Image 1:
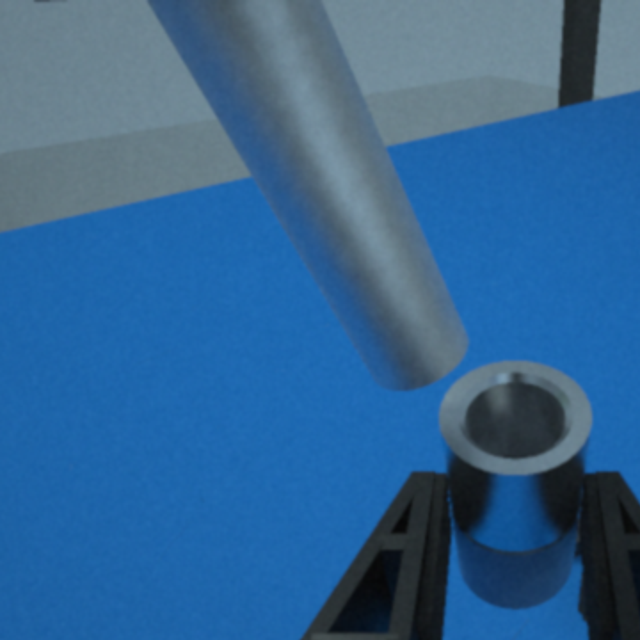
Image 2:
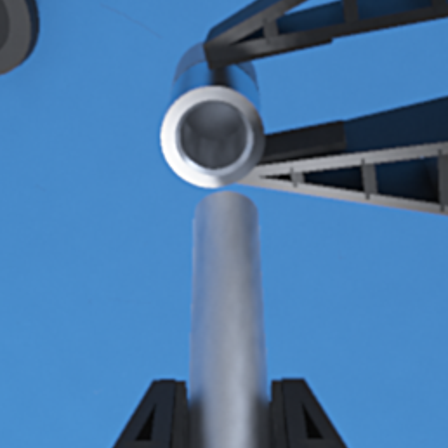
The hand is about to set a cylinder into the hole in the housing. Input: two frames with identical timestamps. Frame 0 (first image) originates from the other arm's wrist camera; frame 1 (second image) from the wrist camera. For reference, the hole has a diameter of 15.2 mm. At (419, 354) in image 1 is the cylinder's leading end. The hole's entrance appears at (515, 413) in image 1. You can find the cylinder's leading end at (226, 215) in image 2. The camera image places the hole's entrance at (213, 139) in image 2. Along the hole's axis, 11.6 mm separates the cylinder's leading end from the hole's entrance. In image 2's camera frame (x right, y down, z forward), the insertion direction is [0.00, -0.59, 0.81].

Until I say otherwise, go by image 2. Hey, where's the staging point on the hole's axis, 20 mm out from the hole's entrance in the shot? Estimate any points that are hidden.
(212, 176)
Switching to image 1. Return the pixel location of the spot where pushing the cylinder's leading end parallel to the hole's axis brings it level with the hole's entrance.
(428, 412)
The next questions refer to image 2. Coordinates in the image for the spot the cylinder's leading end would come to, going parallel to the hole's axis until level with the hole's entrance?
(226, 192)
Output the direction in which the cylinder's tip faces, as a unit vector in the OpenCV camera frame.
[-0.01, -0.80, 0.60]
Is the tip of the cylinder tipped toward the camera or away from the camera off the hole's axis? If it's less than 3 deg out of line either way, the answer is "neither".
Toward
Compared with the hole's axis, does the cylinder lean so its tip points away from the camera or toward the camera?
Toward
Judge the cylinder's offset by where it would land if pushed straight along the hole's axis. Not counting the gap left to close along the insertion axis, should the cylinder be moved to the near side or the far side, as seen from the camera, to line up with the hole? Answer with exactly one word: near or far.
near
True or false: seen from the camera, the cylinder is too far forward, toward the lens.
False
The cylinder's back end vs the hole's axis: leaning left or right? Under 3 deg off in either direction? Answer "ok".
ok
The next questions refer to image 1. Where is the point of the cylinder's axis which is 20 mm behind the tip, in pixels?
(352, 224)
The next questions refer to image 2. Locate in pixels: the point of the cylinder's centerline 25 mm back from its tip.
(227, 306)
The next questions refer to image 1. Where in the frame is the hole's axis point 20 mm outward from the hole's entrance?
(515, 306)
